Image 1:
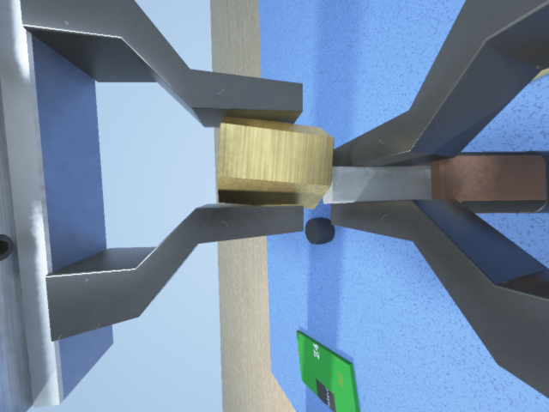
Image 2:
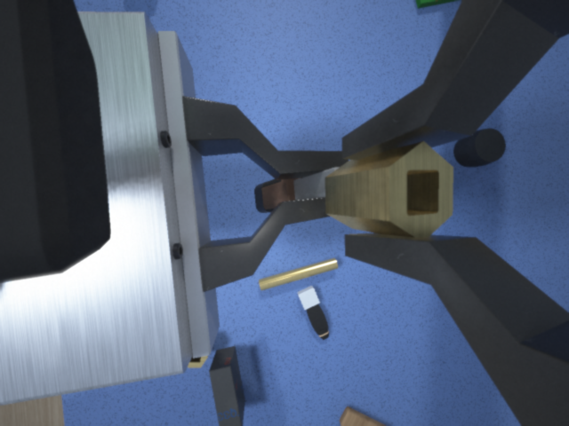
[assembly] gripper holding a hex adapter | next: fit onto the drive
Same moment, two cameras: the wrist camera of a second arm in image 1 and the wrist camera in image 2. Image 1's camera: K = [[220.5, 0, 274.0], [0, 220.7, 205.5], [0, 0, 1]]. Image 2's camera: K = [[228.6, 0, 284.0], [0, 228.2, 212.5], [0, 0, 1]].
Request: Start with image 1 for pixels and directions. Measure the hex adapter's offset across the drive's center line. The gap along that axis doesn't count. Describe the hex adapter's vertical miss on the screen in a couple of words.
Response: Too far up
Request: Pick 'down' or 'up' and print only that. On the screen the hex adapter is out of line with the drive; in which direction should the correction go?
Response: down
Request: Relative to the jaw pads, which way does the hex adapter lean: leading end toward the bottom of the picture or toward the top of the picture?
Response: down
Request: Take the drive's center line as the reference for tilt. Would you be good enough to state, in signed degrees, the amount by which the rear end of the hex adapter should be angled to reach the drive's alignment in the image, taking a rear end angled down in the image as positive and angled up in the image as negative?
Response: +6°
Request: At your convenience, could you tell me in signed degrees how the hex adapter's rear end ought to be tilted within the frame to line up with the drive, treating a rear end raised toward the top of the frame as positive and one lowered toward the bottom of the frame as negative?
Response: -6°
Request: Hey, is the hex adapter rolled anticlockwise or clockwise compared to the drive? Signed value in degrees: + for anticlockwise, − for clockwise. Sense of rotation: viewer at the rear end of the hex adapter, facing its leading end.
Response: -2
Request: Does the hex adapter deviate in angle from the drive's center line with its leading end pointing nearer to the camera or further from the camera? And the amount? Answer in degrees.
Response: 7° further
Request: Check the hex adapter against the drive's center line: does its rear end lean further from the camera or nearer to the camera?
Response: nearer
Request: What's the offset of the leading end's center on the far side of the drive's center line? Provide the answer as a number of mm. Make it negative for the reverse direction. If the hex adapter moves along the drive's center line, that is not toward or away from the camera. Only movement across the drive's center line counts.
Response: -0.6
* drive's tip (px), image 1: (327, 186)
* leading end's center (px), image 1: (317, 168)
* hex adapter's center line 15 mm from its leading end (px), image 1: (263, 162)
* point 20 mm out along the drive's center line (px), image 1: (255, 187)
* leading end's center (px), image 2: (350, 194)
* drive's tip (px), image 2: (346, 181)
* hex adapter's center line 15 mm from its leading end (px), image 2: (385, 193)
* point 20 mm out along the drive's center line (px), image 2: (399, 169)
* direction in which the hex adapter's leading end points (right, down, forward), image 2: [-0.35, -0.06, 0.93]
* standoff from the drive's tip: 2.9 mm
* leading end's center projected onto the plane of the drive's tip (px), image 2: (344, 195)
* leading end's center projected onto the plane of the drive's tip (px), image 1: (328, 168)
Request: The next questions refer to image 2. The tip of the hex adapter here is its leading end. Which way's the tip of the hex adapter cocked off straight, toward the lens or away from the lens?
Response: Away
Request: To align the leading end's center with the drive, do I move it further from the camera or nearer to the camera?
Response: further
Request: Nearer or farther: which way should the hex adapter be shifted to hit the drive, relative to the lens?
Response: Farther
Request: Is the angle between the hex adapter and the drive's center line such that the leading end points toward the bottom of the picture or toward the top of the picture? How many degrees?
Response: 4° up
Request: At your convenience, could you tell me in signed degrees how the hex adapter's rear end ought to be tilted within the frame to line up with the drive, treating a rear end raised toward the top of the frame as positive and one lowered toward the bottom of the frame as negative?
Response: +4°
